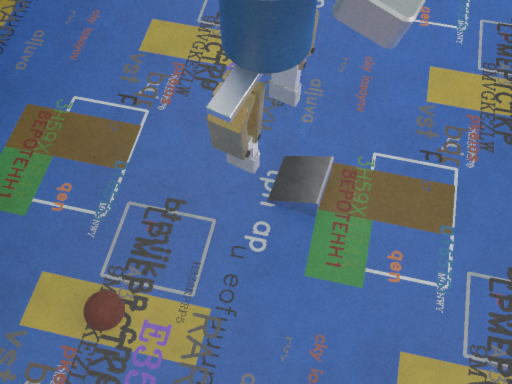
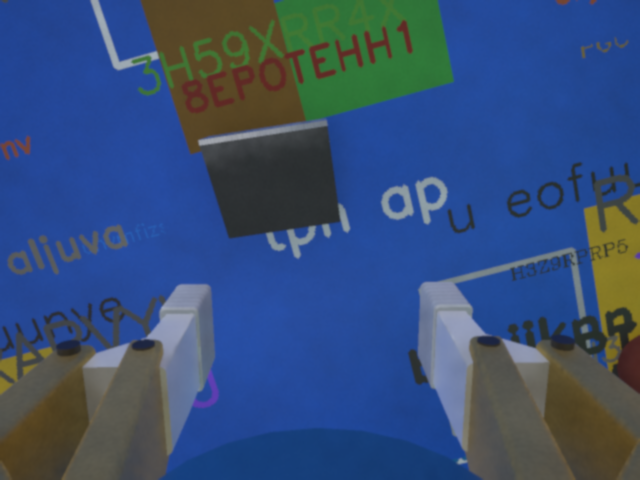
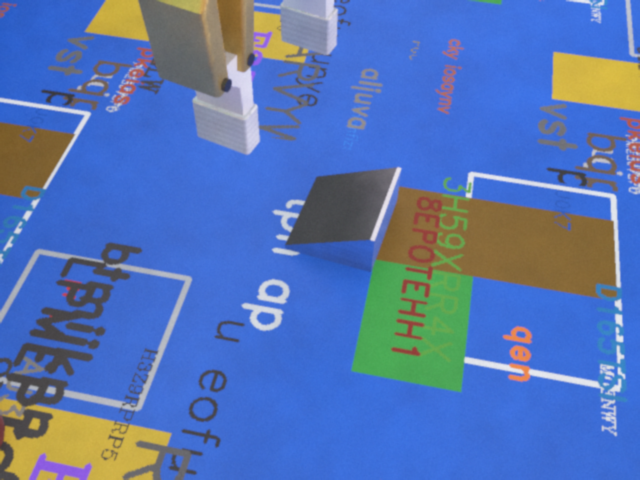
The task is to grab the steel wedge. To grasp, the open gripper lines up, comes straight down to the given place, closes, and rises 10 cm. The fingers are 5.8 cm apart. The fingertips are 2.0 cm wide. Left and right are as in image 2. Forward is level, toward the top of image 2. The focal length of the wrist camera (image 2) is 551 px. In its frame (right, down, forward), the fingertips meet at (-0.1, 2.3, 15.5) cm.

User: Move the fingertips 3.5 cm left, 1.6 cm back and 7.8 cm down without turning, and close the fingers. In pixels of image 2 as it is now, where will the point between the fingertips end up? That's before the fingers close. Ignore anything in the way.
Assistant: (233, 285)

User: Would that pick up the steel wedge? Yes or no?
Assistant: No

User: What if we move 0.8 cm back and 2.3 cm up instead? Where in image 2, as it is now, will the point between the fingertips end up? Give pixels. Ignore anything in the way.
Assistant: (316, 388)

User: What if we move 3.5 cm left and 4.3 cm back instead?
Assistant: (199, 455)

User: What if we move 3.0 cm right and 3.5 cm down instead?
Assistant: (403, 281)

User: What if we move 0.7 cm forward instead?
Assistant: (316, 298)
